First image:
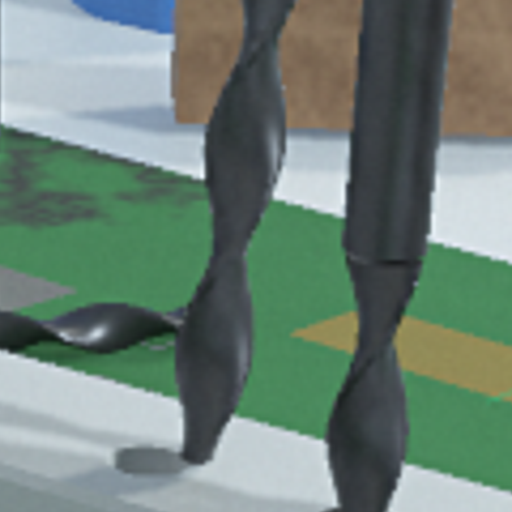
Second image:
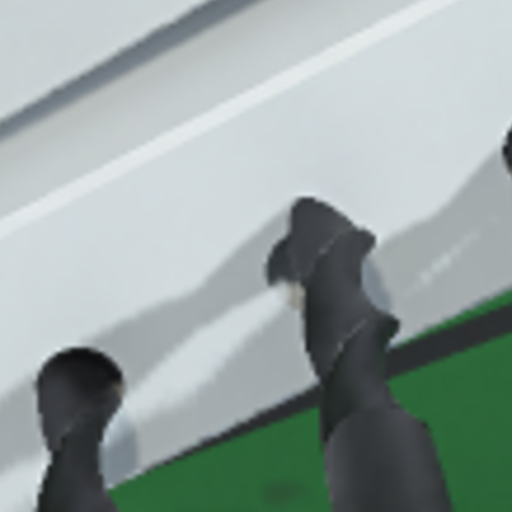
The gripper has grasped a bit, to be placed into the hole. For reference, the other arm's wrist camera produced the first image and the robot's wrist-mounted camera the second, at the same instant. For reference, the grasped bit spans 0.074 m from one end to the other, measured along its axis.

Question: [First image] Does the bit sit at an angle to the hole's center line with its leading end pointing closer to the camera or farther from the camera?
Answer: Closer
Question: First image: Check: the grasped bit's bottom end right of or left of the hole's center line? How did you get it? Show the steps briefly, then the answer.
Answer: Leading end at (198,454), hole at (149,461)
Gap along the axis ≈ 0.5 mm
Pushed straight in, it lands at (197,460)
Its miss has a component of 48.5 px right
Scale that way ≈ 11.57 px/mm
Offset = 48.5 / 11.57 = 4.2 mm
Answer: Right
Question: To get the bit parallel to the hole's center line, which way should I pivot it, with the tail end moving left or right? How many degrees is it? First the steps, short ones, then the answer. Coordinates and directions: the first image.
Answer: Leading end at (198,454)
30 mm back along its center line: (252,97)
If it were straight, that would be at (218,100)
The difference has a component of 33.9 px right
At about 12.37 px/mm, that's 33.9 / 12.37 = 2.7 mm
Its tail end leans asin(2.7 / 30) = 5° that way, so its leading end points left
Answer: 5° left
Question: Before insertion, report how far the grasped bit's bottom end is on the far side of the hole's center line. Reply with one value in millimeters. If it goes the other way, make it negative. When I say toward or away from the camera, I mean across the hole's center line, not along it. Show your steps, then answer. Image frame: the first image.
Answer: The first image: leading end at (198,454), hole at (149,461)
The second image: leading end at (328,226), hole at (310,270)
Let g be the gap along the axis, d the offset away from the first image's camera, and s the offset to the right in the first image
s ≈ 4.2 mm
In the first image it looks 0.8 mm out along the axis: 0.93 g + 0.36 d = 0.8
In the second image it looks 2.1 mm across the axis (right is positive): -0.76 d + 0.65 s = 2.1
Solving: g = 0.5 mm, d = 0.8 mm
Answer: 0.8
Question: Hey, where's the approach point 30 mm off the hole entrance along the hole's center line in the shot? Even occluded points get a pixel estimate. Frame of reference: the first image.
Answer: (165,106)
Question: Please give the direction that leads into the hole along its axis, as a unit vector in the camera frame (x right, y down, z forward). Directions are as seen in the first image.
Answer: [-0.05, 0.86, 0.51]
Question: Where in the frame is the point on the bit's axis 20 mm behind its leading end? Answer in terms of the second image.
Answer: (350,324)
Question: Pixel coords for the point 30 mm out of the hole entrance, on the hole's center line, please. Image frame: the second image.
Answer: (360,488)
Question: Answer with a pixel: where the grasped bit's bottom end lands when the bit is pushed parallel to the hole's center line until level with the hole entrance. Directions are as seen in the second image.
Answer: (327,223)
